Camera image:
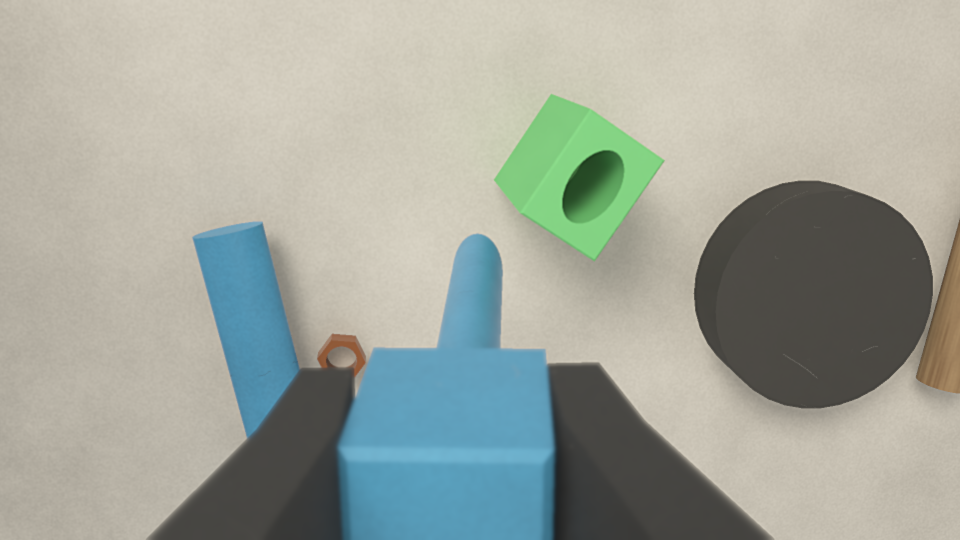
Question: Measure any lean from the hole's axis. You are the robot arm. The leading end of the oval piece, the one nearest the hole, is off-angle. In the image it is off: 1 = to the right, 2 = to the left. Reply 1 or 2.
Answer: 1
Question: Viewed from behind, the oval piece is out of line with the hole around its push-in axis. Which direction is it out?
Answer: Counterclockwise
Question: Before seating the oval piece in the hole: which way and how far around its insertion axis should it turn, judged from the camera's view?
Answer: clockwise 34°
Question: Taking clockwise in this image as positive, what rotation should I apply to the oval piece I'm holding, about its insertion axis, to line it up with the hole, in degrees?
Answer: +34°
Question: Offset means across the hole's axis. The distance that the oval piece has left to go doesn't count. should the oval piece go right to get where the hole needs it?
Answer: yes
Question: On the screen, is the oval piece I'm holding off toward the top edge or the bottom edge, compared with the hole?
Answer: bottom
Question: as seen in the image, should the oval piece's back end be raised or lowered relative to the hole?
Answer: it should be raised.
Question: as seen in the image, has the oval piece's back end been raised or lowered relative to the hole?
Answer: it's been lowered.
